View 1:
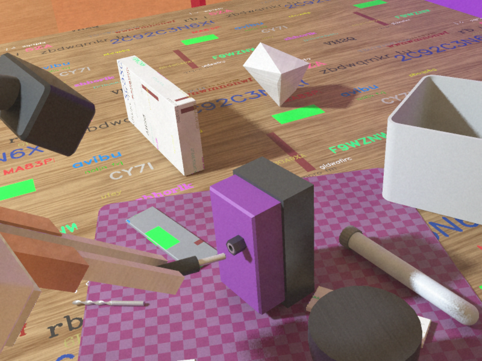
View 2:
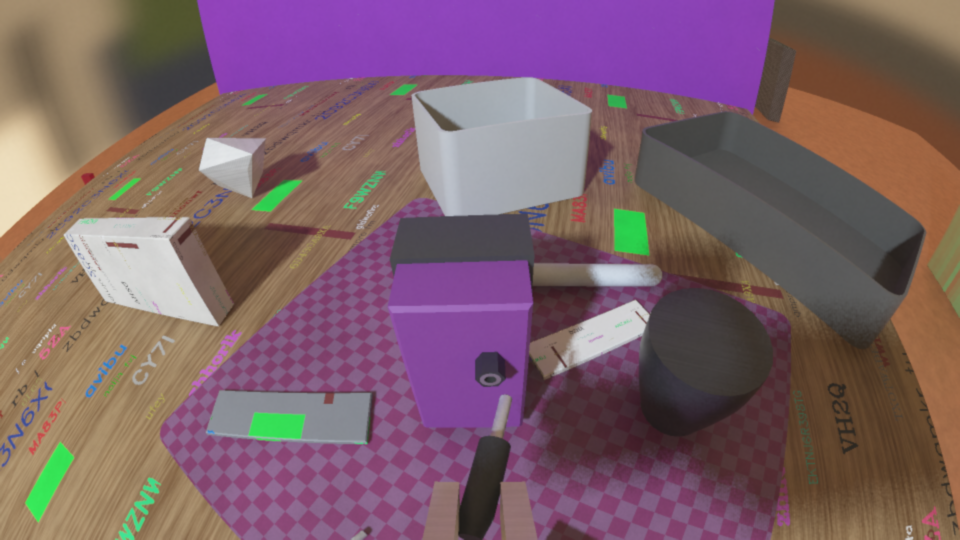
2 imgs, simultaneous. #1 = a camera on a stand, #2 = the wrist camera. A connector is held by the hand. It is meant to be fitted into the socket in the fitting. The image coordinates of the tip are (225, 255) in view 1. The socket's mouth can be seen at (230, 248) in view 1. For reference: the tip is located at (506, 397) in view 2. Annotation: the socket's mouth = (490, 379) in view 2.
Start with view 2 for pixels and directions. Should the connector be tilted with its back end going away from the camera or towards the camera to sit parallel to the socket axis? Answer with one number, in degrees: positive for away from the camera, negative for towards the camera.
6

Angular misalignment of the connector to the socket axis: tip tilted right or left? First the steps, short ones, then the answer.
Tip at (506, 397)
30 mm back along its center line: (485, 479)
If it were straight, that would be at (510, 485)
The difference has a component of 24.1 px left
At about 3.6 px/mm, that's 24.1 / 3.6 = 6.7 mm
Its back end leans asin(6.7 / 30) = 13° that way, so its tip points right
So: right

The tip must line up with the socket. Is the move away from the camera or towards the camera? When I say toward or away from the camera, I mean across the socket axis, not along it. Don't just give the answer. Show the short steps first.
View 2: tip at (506, 397), socket at (490, 379)
View 1: tip at (225, 255), socket at (230, 248)
Let g be the gap along the axis, d the offset away from view 2's camera, and s the offset to the right in view 2
s ≈ 5.1 mm
In view 2 it looks 5.8 mm out along the axis: 0.83 g + 0.55 d - 0.01 s = 5.8
In view 1 it looks 2.4 mm across the axis (down is positive): 0.73 d + 0.68 s = 2.4
Solving: g = 8.0 mm, d = -1.5 mm
So: away
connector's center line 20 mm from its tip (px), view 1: (193, 264)
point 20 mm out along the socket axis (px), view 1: (204, 262)
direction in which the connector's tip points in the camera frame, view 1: [0.91, -0.20, 0.37]
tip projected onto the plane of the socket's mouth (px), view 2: (505, 376)
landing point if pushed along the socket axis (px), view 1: (235, 250)

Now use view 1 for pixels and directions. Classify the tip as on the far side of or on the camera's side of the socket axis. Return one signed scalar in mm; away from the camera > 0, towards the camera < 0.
-4.6

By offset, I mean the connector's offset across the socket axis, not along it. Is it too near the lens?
Yes
